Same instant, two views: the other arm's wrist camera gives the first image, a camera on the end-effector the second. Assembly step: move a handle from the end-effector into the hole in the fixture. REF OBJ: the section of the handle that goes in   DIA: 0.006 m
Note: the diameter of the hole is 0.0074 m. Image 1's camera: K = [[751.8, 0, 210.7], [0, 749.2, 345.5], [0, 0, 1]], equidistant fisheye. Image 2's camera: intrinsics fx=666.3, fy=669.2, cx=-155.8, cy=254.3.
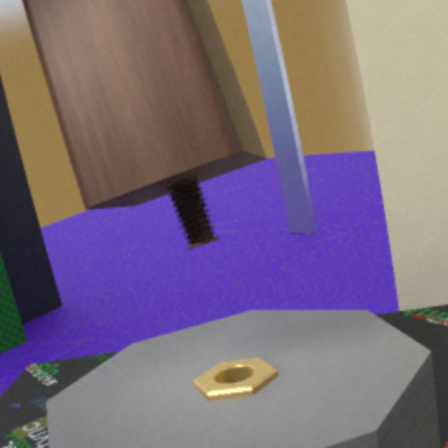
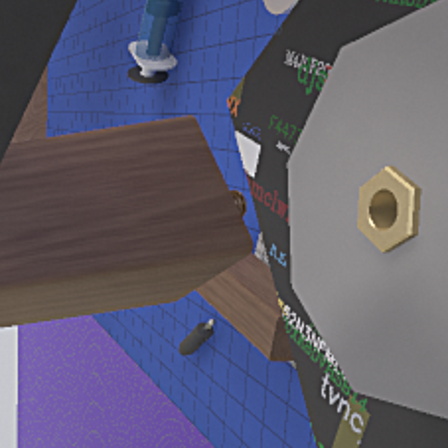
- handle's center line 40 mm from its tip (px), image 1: (128, 26)
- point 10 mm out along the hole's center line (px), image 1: (223, 322)
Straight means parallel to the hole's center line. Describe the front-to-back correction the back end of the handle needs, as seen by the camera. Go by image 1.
Leaning toward the camera
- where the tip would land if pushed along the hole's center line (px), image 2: (378, 200)
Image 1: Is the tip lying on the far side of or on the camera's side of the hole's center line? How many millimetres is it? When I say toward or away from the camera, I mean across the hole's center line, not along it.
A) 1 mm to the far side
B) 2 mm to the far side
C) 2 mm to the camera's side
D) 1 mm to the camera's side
C
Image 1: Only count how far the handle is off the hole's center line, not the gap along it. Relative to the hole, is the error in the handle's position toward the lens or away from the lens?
Toward the lens
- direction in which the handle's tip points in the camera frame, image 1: [0.32, 0.94, 0.12]
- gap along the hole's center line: 25 mm
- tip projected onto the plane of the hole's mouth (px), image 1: (233, 378)
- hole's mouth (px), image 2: (382, 209)
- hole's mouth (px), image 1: (234, 374)
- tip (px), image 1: (203, 244)
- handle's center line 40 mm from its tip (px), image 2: (33, 235)
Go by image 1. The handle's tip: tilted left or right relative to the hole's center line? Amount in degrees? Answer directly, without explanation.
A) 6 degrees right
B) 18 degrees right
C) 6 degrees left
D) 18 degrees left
A
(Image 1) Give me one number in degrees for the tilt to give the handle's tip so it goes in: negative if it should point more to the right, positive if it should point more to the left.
+6°
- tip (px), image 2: (236, 204)
